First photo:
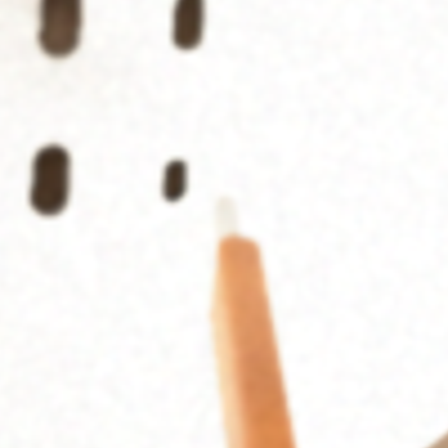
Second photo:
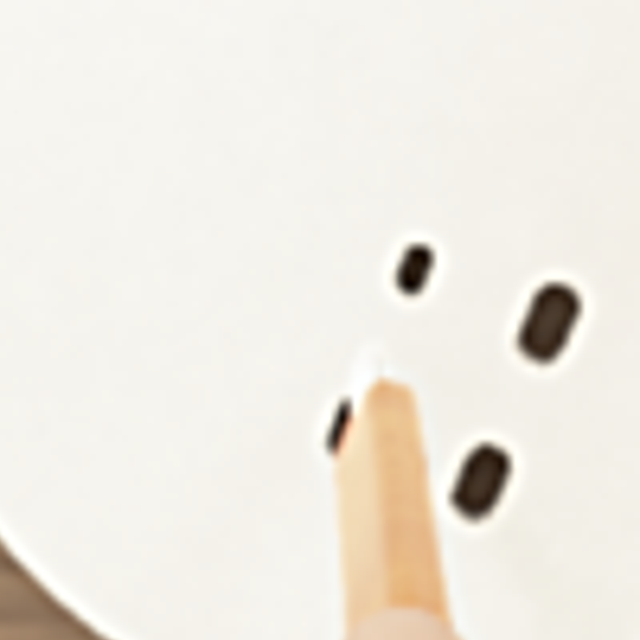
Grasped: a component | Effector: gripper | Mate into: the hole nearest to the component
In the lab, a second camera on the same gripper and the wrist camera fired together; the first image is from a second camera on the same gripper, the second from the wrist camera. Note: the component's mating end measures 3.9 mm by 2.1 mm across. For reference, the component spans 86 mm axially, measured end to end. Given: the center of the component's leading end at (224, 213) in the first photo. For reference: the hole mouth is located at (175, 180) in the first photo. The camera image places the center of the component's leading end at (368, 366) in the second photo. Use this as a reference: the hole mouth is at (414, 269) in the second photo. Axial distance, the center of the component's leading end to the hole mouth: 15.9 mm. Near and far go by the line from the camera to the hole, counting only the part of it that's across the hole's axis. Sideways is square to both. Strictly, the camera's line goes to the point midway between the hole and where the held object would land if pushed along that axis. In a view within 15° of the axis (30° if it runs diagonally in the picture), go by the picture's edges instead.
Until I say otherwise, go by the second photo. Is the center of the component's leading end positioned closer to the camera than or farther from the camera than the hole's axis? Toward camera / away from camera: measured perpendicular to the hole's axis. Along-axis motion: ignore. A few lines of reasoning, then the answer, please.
The second photo: tip at (368, 366), hole at (414, 269)
The first photo: tip at (224, 213), hole at (175, 180)
Let g be the gap along the axis, d the offset away from the second photo's camera, and s the offset to the right in the second photo
s ≈ 0.2 mm
In the second photo it looks 7.7 mm out along the axis: 0.31 g + 0.95 d = 7.7
In the first photo it looks 4.5 mm out along the axis: 0.41 g - 0.67 d - 0.61 s = 4.5
Solving: g = 16.0 mm, d = 2.9 mm
Final answer: Farther

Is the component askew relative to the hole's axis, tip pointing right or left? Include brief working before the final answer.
Tip at (368, 366)
30 mm back along its center line: (385, 527)
If it were straight, that would be at (292, 514)
The difference has a component of 88.8 px right
At about 15.94 px/mm, that's 88.8 / 15.94 = 5.6 mm
Its tail end leans asin(5.6 / 30) = 11° that way, so its tip points left
Final answer: Left

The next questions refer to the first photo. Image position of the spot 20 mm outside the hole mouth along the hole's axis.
(233, 265)

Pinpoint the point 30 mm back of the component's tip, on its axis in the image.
(248, 375)

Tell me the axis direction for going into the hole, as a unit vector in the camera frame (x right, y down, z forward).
[-0.22, -0.50, 0.83]

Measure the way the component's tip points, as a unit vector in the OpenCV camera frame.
[-0.03, -0.54, 0.84]

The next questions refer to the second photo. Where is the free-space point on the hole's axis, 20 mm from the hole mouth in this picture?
(374, 348)

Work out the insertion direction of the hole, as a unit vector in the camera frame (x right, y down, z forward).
[0.19, -0.38, 0.90]

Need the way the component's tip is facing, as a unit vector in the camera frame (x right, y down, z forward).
[0.00, -0.41, 0.91]

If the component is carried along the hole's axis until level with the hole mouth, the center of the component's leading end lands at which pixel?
(400, 302)

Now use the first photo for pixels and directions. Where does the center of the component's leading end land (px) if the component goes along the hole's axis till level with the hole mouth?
(178, 148)

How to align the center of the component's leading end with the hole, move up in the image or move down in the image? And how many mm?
Down, 2.9 mm

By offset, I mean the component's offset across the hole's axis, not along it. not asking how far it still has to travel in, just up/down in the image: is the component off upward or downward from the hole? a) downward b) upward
b
